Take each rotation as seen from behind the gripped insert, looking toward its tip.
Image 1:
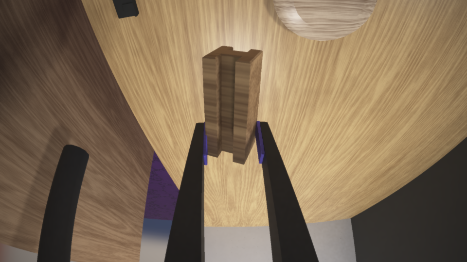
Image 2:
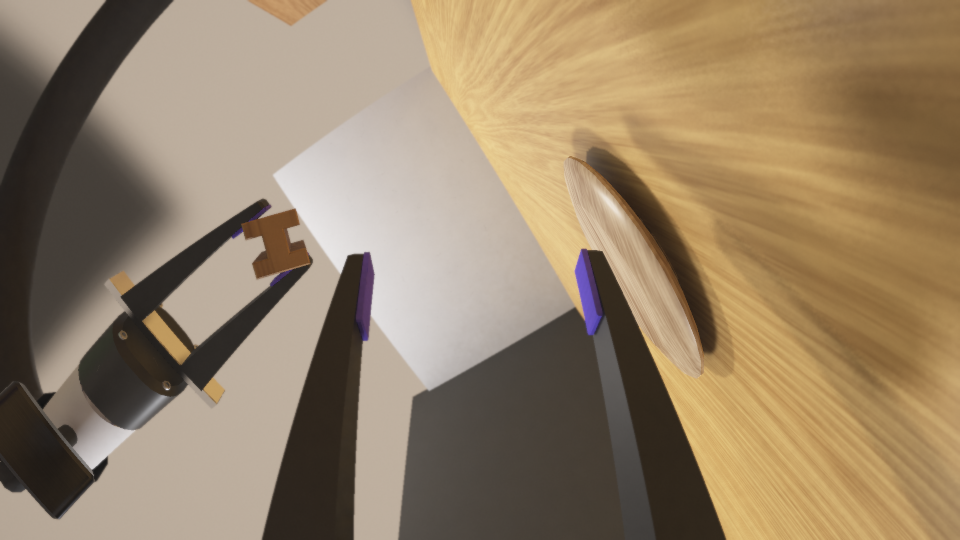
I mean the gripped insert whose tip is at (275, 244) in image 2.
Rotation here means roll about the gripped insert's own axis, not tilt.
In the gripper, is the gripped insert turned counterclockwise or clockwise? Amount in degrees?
counterclockwise, 23.6 degrees
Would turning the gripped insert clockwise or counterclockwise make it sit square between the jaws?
clockwise
